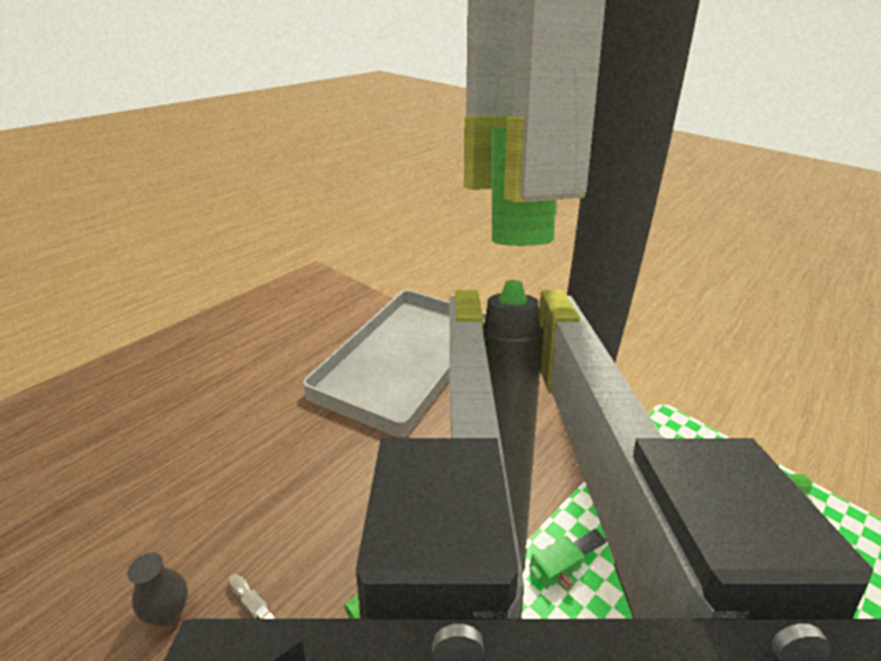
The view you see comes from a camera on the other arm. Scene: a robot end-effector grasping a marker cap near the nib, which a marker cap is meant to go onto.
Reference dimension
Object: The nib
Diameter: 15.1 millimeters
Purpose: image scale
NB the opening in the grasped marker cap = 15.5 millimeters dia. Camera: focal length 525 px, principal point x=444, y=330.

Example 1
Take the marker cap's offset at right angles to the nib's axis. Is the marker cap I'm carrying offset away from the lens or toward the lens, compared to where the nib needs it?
It's offset away from the lens.
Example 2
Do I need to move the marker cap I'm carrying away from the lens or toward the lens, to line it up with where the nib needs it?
I need to move it toward the lens.
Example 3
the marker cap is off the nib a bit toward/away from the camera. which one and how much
away, 22.1 mm
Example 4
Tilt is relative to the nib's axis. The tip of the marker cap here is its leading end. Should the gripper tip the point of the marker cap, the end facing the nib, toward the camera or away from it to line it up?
Away from it
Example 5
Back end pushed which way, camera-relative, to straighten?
Toward the camera.
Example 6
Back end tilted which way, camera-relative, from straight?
Away from the camera.
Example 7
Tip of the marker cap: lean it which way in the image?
Left
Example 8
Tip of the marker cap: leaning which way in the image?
Right
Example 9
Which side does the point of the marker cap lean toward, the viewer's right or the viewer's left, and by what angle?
The viewer's right, 2.3°
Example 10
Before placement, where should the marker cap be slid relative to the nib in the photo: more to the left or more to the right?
It should be slid more to the left.
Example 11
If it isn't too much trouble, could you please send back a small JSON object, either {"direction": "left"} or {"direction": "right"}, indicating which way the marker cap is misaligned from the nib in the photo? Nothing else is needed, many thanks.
{"direction": "right"}
